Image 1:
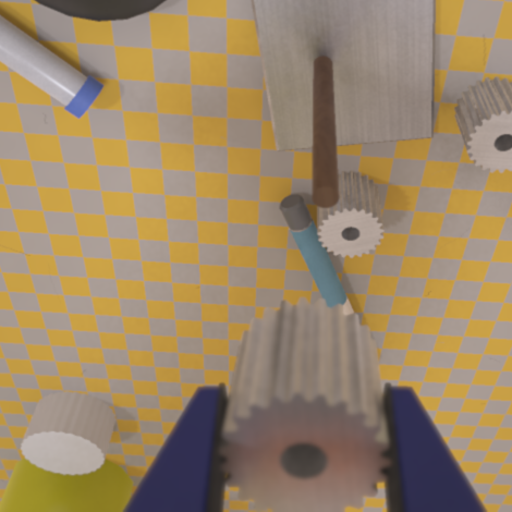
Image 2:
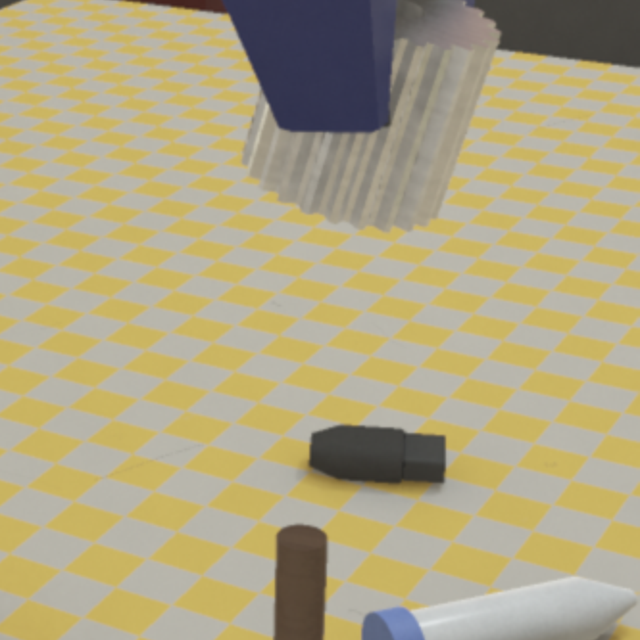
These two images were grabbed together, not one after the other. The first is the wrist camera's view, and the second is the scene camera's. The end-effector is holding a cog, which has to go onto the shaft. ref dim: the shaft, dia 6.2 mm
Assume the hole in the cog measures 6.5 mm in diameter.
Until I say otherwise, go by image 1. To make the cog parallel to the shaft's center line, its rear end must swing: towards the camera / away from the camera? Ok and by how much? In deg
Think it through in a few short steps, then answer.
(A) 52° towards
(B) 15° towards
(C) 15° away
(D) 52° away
If it were straight, the cog would be seen about 53° from end-on
It's seen about 38° from end-on
Its rear end leans 53 - 38 = 15° towards the camera, so its leading end points away from the camera
Answer: C

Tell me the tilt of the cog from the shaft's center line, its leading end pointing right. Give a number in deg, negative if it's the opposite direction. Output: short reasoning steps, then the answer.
Leading end at [307, 356]
20 mm back along its center line: [304, 452]
If it were straight, that would be at [306, 475]
The difference has a component of 1.6 px left
At about 7.32 px/mm, that's 1.6 / 7.32 = 0.2 mm
Its rear end leans asin(0.2 / 20) = 1° that way, so its leading end points right
Answer: 1

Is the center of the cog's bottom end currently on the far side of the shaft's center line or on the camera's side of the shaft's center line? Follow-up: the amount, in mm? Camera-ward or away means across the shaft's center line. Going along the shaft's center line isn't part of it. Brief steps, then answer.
Image 1: leading end at [307, 356], shaft at [325, 197]
Image 2: leading end at [339, 182], shaft at [302, 537]
Let g be the gap along the axis, d the offset away from image 1's camera, and s the offset to the right in image 1
s ≈ -3.5 mm
In image 1 it looks 26.1 mm out along the axis: 0.62 g + 0.78 d + 0.02 s = 26.1
In image 2 it looks 2.9 mm across the axis (right is positive): -0.94 d - 0.33 s = 2.9
Solving: g = 44.5 mm, d = -1.9 mm
Answer: camera's side, 1.9 mm

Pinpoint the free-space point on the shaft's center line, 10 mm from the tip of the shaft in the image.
[326, 226]

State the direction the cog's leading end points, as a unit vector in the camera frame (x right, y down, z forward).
[0.03, -0.39, 0.92]

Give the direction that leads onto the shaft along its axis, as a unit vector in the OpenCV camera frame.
[0.01, -0.61, 0.80]

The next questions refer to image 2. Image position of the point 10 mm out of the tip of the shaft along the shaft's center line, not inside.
[304, 463]

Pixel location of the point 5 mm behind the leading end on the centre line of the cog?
[352, 142]

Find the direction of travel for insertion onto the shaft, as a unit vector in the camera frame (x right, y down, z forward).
[0.02, 0.93, 0.36]

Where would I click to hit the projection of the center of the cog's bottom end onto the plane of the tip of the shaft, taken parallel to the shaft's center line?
[326, 527]

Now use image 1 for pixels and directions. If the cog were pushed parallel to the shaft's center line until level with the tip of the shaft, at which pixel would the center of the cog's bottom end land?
[309, 191]
